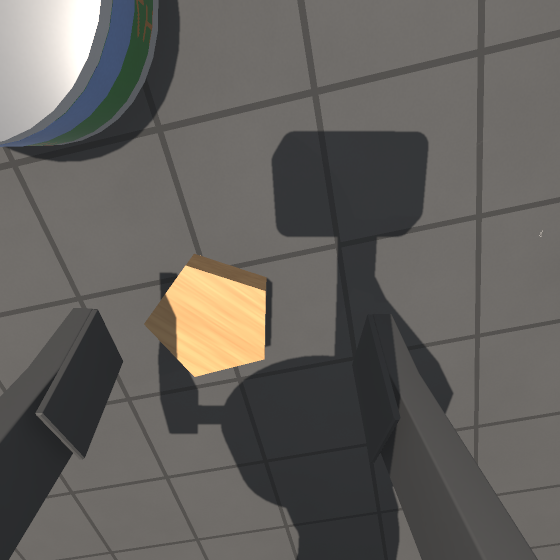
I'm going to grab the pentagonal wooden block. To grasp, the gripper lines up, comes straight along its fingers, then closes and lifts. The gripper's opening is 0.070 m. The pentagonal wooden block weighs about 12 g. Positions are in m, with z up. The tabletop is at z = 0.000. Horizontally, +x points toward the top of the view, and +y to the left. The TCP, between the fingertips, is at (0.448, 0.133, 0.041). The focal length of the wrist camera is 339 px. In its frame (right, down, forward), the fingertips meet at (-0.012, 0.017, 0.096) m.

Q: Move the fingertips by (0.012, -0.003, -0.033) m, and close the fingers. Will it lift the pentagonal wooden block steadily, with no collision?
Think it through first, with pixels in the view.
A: Open fingertips: (154, 257) and (348, 261)
Their height above the table: 0.008 m
Way in: clear.
The fingers overlap it by 0.010 m from their tips.
They meet a corner or a slope.
That's too steep for friction to hold.
Answer: No.
